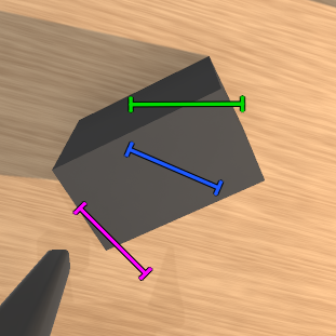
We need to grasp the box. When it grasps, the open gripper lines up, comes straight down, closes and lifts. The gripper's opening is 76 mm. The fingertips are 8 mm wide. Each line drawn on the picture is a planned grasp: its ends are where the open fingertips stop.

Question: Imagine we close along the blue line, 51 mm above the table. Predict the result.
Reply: A finger hits the box on the way in.
